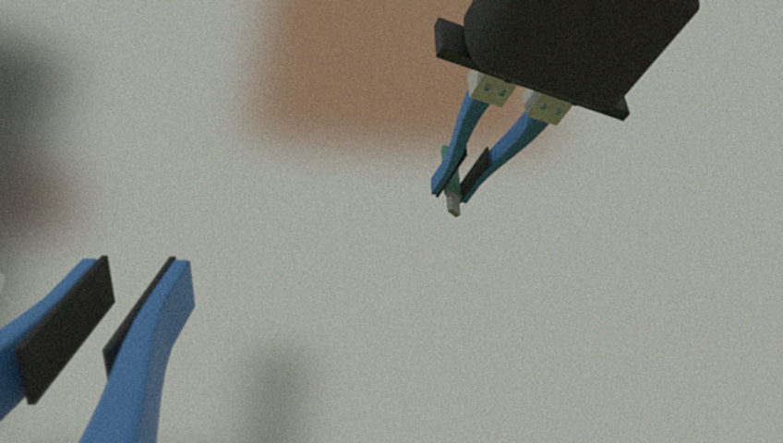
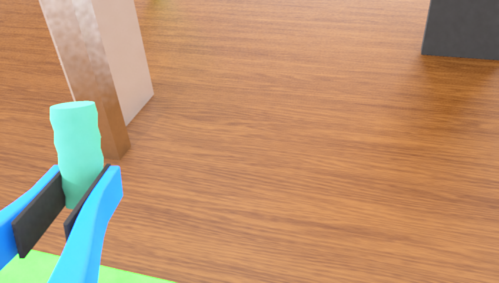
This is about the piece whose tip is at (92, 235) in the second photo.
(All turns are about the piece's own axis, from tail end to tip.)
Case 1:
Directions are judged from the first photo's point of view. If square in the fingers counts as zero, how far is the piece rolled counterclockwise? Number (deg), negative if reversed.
-25
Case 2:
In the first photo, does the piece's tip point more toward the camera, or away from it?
toward
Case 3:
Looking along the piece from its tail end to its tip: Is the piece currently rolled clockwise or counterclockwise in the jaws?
counterclockwise
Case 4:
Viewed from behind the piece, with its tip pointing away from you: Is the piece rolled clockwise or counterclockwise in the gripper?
counterclockwise
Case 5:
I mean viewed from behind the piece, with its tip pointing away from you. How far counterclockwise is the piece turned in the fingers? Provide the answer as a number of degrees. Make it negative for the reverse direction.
25
